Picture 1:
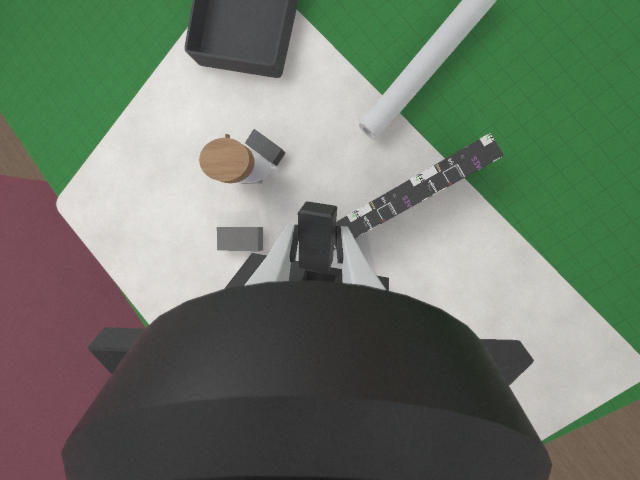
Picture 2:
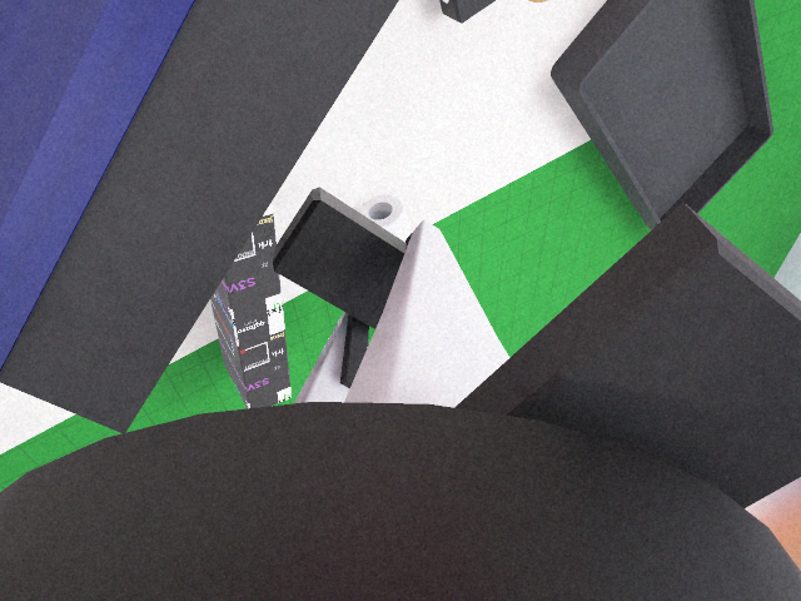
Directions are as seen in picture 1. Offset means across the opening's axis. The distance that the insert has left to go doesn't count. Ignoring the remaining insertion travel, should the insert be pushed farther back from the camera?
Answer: No.
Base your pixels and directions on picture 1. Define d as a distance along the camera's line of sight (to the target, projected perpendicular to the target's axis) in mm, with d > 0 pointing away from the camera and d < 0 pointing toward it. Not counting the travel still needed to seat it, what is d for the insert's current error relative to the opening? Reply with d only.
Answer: 3.0
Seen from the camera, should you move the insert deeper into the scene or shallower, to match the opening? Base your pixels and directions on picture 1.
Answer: Shallower
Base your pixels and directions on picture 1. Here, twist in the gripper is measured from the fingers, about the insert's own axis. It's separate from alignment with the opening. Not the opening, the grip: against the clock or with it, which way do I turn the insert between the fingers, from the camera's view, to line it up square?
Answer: against
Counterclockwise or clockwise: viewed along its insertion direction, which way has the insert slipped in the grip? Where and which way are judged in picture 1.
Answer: It has slipped clockwise in the grip.
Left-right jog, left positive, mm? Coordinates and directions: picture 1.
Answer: -1.6 mm
